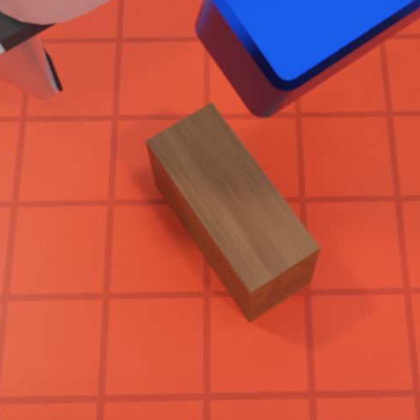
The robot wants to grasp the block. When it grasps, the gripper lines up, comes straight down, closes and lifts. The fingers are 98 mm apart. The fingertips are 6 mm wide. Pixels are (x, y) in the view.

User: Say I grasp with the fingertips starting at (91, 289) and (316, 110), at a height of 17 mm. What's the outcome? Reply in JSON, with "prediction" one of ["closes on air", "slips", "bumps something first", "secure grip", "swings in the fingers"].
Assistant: {"prediction": "secure grip"}
